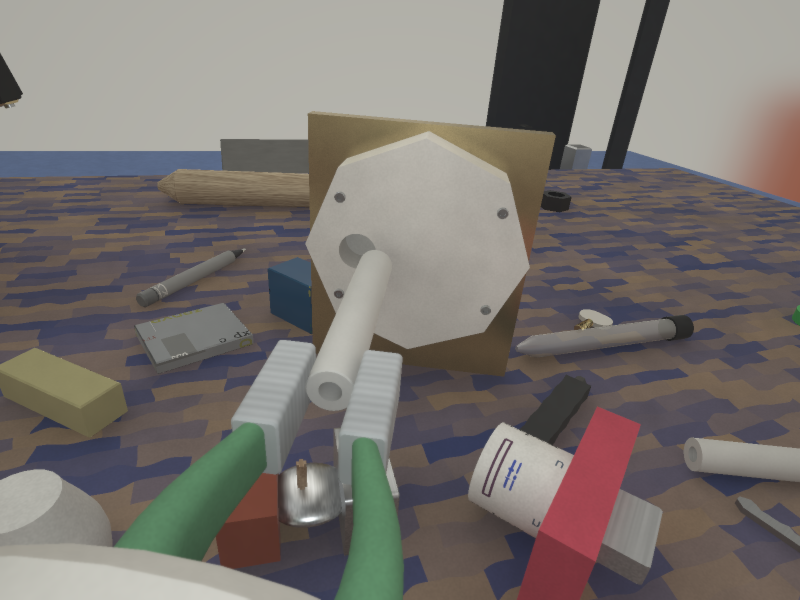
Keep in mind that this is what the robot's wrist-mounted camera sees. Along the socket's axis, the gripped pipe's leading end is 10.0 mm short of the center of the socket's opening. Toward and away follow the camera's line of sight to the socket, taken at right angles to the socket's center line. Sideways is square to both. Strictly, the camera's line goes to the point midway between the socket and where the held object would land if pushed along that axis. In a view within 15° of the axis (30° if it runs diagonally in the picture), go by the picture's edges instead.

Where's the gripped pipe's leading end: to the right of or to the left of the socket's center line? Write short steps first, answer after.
Tip at (375, 265), socket at (357, 251)
Gap along the axis ≈ 10.0 mm
Pushed straight in, it lands at (379, 255)
Its miss has a component of 21.8 px right
Scale that way ≈ 2.55 px/mm
Offset = 21.8 / 2.55 = 8.5 mm
Final answer: right

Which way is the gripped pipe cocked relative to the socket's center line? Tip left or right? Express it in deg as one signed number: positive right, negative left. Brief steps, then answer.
Tip at (375, 265)
50 mm back along its center line: (350, 334)
If it were straight, that would be at (349, 336)
The difference has a component of 0.8 px right
At about 3.51 px/mm, that's 0.8 / 3.51 = 0.2 mm
Its tail end leans asin(0.2 / 50) = 0° that way
Final answer: 0

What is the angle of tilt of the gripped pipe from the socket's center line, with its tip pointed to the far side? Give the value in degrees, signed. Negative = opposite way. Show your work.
If it were straight, the gripped pipe would be seen about 26° from end-on
It's seen about 25° from end-on
Its tail end leans 26 - 25 = 1° to the near side, so its tip points to the far side
Final answer: +1
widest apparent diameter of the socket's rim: 38 px
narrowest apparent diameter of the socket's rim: 34 px
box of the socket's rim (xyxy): [339, 233, 375, 268]
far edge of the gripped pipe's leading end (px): (369, 278)
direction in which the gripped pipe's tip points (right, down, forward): [0.10, -0.46, 0.88]
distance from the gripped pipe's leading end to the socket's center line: 8.9 mm
